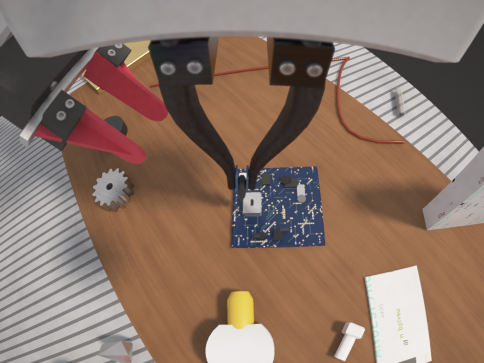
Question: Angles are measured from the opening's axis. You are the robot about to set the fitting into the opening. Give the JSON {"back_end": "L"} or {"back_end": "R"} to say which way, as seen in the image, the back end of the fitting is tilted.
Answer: {"back_end": "R"}
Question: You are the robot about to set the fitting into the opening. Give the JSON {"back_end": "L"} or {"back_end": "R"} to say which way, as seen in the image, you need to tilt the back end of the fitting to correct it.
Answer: {"back_end": "L"}
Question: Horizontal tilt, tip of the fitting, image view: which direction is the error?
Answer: Left
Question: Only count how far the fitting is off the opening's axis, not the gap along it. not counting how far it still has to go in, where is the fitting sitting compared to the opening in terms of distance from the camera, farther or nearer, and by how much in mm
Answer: farther, 1.6 mm
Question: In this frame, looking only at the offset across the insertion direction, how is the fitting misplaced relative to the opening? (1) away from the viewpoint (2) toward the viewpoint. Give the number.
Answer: 1
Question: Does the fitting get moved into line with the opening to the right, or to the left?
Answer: right
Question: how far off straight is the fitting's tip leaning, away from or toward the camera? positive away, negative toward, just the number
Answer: +5°
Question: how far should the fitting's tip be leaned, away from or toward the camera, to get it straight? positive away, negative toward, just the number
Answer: -5°
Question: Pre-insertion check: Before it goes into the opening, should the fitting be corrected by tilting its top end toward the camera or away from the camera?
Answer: Its top end should be tilted 5° away from the camera.
